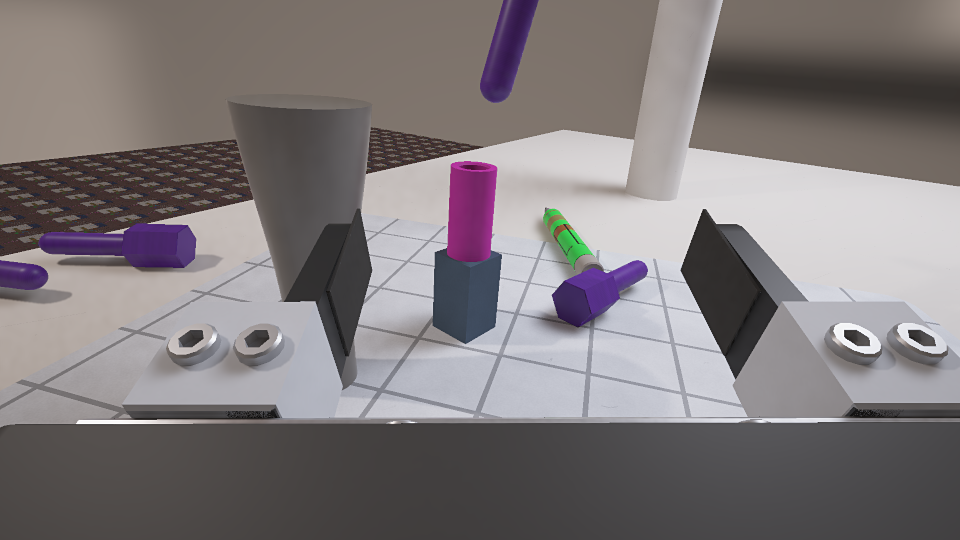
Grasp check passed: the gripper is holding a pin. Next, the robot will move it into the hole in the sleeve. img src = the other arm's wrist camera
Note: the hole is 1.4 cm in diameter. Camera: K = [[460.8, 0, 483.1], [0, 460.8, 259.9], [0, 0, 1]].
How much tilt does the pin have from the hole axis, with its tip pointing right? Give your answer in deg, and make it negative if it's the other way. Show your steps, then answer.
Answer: Tip at [491, 101]
30 mm back along its center line: [512, 28]
If it were straight, that would be at [497, 22]
The difference has a component of 16.4 px right
At about 2.47 px/mm, that's 16.4 / 2.47 = 6.6 mm
Its rear end leans asin(6.6 / 30) = 13° that way, so its tip points left
=> -13

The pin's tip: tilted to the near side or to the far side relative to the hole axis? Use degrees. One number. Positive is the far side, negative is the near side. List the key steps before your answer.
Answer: If it were straight, the pin would be seen about 85° from end-on
It's seen about 97° from end-on
Its rear end leans 97 - 85 = 12° to the far side, so its tip points to the near side
=> -12

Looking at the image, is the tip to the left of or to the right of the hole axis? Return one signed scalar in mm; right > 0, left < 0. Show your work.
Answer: Tip at [491, 101], hole at [474, 166]
Gap along the axis ≈ 29.5 mm
Pushed straight in, it lands at [486, 170]
Its miss has a component of 12.6 px right
Scale that way ≈ 2.18 px/mm
Offset = 12.6 / 2.18 = 5.8 mm
=> 5.8

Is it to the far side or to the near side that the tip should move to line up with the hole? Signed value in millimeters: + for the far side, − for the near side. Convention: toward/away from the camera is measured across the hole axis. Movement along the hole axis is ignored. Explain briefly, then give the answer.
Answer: Tip at [491, 101], hole at [474, 166]
Gap along the axis ≈ 29.5 mm
Pushed straight in, it lands at [486, 170]
Its miss has a component of 3.7 px to the near side
Scale that way ≈ 0.48 px/mm
Offset = 3.7 / 0.48 = 7.7 mm
=> 7.7
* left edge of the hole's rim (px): [459, 165]
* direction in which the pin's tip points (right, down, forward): [-0.29, 0.93, 0.21]
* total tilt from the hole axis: 17°
